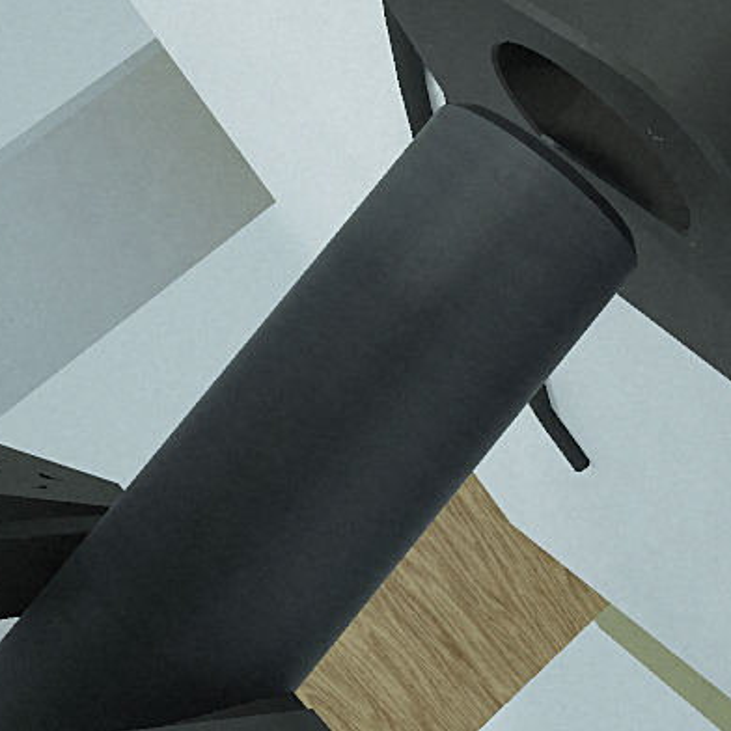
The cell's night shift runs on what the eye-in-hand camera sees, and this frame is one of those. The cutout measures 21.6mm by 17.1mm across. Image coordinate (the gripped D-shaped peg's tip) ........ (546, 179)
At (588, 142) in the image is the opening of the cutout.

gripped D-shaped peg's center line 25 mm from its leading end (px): (355, 412)
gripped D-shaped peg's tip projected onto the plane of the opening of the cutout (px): (582, 140)
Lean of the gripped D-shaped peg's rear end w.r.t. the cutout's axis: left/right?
right
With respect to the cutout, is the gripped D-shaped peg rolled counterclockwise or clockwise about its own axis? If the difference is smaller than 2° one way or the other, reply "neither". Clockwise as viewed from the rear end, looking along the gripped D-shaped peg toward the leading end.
neither
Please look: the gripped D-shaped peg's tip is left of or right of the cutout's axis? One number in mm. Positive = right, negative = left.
-0.5
